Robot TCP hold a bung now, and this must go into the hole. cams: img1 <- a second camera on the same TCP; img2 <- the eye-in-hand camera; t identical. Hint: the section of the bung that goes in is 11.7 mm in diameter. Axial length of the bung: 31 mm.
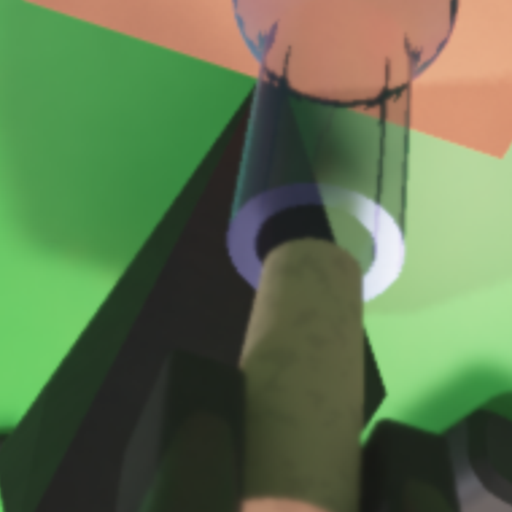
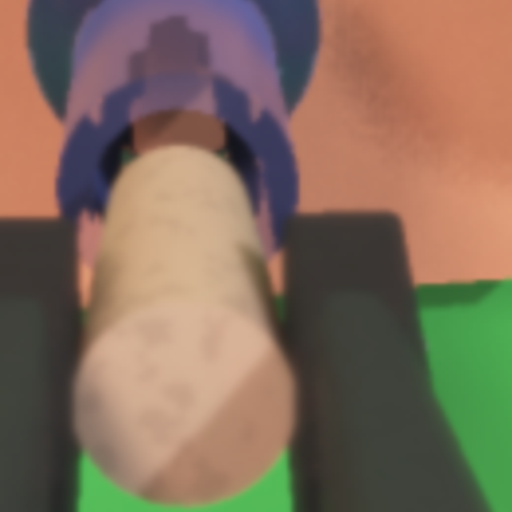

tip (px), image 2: x=178, y=212
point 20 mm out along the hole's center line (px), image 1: x=296, y=403
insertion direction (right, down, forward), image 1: [0.10, -0.70, 0.71]
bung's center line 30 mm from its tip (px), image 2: x=184, y=399
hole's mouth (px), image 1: x=315, y=249
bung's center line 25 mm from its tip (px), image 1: x=288, y=484
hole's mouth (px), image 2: x=177, y=189
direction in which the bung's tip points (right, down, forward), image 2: [-0.01, -0.24, 0.97]
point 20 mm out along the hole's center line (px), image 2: x=180, y=296
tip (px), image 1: x=312, y=275
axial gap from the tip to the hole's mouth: 4 mm
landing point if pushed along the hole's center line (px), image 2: x=178, y=193
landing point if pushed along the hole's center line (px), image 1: x=316, y=247
